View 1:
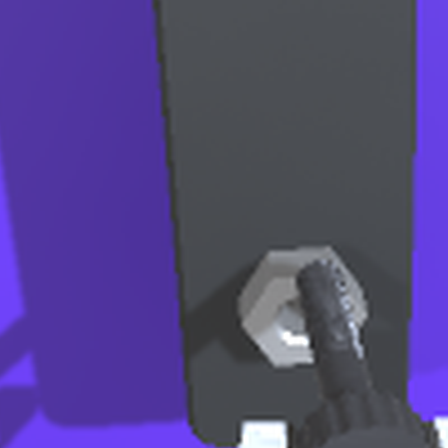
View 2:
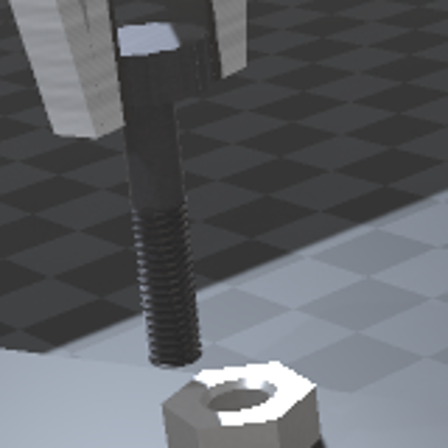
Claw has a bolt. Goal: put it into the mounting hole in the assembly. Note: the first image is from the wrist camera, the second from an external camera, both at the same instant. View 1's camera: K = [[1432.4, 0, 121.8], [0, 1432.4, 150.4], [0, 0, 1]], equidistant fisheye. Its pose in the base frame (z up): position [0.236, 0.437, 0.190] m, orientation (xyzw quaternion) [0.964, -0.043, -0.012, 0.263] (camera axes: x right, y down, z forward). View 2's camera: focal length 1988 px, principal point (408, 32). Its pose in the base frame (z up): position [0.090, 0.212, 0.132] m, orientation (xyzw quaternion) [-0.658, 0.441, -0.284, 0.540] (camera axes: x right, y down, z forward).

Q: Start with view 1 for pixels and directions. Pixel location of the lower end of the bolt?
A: (318, 277)

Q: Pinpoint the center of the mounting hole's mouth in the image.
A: (304, 320)

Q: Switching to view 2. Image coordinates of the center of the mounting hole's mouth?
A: (238, 394)

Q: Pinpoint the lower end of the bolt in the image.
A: (175, 358)

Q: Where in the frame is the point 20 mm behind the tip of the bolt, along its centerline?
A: (156, 181)

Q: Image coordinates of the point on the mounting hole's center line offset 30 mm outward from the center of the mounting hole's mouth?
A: (201, 125)

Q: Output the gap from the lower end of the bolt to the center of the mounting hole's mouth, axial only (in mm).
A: 2.5

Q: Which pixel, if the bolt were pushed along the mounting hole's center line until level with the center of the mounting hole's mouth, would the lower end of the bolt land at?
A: (179, 379)

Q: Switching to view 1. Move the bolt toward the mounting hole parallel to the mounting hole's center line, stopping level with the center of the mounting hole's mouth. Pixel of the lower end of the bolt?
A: (316, 266)

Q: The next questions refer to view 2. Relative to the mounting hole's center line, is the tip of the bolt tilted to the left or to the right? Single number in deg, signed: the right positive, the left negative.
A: -2

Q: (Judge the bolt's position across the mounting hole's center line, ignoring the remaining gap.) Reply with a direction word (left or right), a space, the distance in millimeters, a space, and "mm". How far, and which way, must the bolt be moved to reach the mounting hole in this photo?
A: right 6.0 mm

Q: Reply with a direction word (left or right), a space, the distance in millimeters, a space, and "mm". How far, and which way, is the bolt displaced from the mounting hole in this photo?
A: left 6.0 mm

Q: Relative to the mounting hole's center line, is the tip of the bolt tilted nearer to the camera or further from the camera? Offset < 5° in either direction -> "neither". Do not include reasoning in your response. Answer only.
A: neither

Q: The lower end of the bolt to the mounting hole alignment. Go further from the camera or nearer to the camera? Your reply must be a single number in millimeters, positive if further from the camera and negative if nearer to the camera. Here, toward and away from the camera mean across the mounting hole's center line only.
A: -6.2

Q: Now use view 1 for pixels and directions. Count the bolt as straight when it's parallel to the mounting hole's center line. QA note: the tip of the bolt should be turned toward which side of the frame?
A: Right

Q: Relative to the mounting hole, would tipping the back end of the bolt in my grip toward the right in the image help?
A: No
